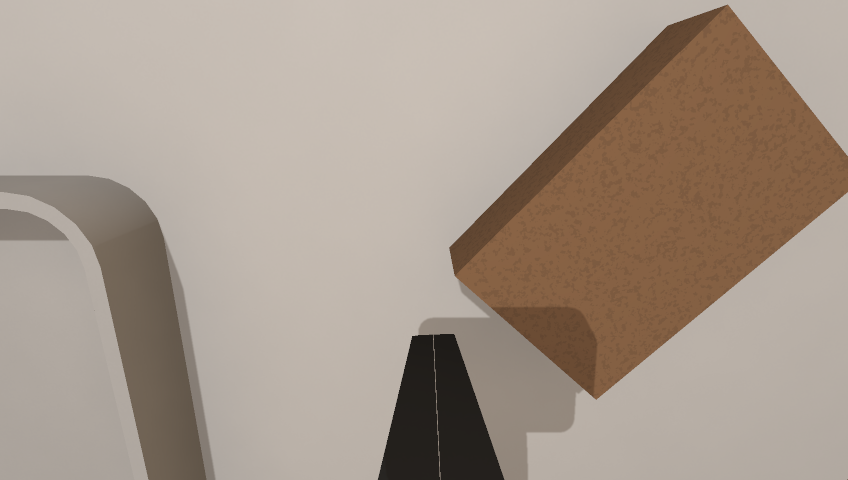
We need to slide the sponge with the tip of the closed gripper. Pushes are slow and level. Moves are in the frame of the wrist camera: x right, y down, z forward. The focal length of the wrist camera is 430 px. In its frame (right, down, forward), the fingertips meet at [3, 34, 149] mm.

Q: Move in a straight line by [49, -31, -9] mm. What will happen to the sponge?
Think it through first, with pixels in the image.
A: The push goes from [433, 339] to [584, 249].
In the image, it goes mostly right.
The center of mass is at [630, 217]. Projected to the push's height, it's at [634, 219].
The push's line passes through the center of mass.
Pushing right, through the center of mass, slides it with almost no turn.
Answer: It slides along with almost no turn.

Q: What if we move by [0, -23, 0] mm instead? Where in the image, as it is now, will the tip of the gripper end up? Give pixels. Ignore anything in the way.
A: [433, 273]

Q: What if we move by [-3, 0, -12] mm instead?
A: [423, 348]

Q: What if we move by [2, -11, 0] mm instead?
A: [439, 306]

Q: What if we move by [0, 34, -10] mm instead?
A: [434, 452]
